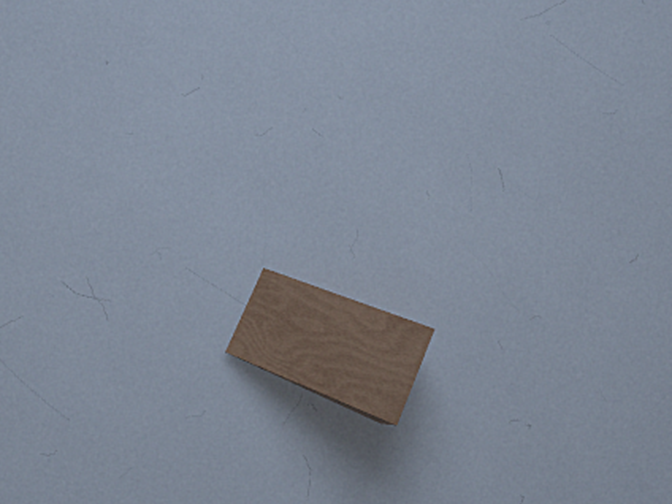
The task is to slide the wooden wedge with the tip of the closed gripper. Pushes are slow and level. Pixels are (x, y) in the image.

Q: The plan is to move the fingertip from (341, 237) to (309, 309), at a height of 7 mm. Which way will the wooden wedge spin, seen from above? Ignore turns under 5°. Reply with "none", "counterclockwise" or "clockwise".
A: counterclockwise
